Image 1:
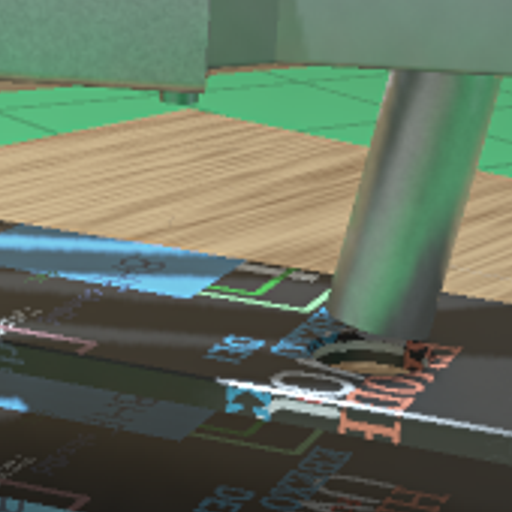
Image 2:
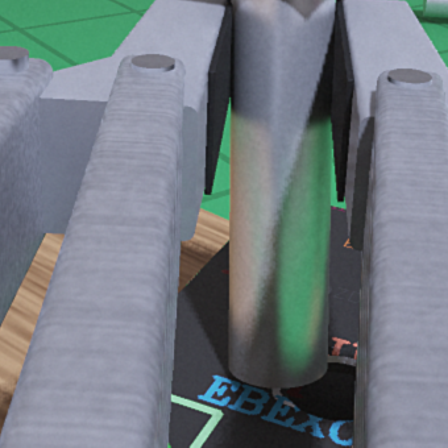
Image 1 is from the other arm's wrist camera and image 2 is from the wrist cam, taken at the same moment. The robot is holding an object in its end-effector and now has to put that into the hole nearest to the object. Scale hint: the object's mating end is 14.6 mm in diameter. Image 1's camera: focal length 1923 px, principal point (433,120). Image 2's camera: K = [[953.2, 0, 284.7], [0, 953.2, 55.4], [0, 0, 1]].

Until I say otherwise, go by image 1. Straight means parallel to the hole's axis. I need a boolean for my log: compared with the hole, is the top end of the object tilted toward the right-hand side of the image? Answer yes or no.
yes
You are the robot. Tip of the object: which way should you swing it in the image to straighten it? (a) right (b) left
a
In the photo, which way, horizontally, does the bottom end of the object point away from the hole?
Left
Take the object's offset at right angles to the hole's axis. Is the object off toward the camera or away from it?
away
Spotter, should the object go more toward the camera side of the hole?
Yes
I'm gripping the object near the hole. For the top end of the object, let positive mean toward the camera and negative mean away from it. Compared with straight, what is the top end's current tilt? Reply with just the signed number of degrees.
-3
